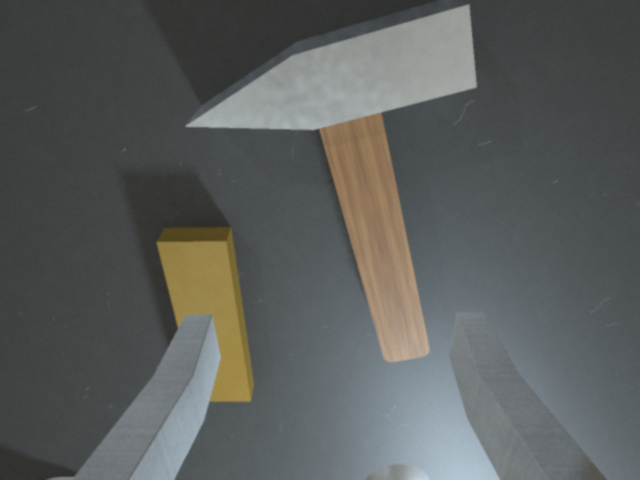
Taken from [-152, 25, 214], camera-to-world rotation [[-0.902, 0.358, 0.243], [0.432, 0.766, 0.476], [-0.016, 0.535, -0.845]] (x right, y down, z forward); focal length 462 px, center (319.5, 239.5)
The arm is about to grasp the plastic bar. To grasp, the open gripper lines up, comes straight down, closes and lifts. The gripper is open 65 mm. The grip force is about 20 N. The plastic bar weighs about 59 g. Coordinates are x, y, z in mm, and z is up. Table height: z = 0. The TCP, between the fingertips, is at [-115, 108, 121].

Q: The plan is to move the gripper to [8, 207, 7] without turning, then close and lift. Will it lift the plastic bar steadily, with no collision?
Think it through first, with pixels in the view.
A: Open fingertips: [175, 371] and [274, 371]
Their height above the table: 7 mm
Way in: clear.
The fingers overlap it by 8 mm from their tips.
Width at the pads: 35 mm
Once gripped, the pads press on it head-on.
Weight: about 59 g
Center of mass: [212, 322], 43 mm horizontally from the middle of where it's gripped
The pads can hold that.
Answer: Yes.
